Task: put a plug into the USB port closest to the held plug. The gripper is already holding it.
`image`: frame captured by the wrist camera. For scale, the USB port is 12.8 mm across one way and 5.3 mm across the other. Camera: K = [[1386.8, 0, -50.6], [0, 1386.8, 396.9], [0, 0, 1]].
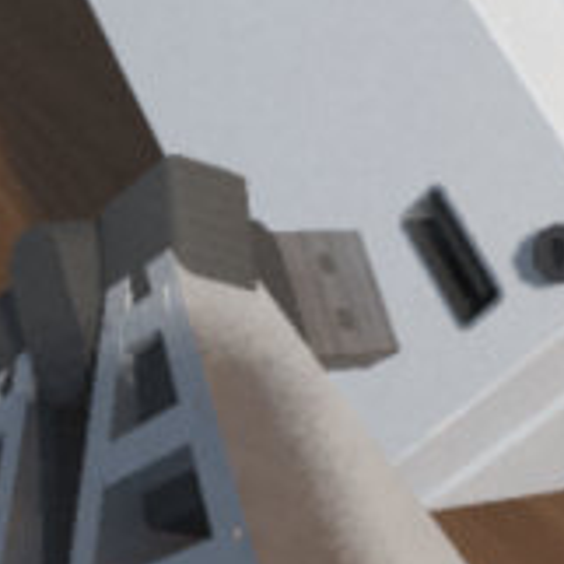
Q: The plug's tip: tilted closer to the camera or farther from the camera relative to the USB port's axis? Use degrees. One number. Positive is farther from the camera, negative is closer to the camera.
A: 0
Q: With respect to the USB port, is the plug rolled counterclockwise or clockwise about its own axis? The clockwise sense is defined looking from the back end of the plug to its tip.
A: Clockwise
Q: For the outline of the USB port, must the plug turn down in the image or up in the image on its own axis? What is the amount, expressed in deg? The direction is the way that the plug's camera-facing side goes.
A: Up, 11°
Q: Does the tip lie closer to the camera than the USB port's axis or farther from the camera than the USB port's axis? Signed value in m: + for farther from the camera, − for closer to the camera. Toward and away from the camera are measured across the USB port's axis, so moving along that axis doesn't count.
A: -0.0006
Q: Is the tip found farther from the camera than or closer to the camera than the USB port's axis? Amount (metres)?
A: Closer, 0.0006 m
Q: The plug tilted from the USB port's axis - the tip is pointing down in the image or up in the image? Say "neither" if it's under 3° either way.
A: neither
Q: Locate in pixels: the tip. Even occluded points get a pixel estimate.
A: [364, 299]
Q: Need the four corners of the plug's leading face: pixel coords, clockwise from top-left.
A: [328, 250], [361, 228], [403, 351], [368, 369]
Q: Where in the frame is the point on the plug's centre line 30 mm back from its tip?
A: [94, 311]
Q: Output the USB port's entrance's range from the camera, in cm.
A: 14.1 cm
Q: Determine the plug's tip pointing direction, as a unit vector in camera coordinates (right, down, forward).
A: [0.87, -0.07, 0.49]
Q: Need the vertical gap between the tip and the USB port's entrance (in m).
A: 0.0119 m
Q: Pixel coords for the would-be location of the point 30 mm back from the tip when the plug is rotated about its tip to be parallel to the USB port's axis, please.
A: [94, 311]
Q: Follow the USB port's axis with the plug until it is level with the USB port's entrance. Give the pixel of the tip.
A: [455, 295]
